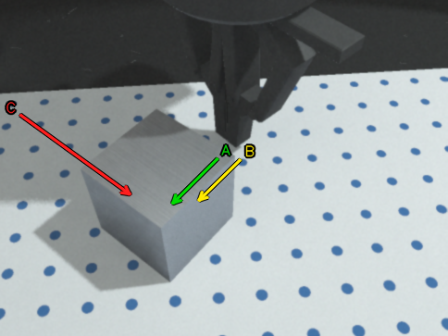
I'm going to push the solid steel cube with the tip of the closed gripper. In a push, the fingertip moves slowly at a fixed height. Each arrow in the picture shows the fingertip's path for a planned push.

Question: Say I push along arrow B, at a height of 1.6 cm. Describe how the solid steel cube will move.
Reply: It slides, and turns clockwise by about 10° (seen from above).
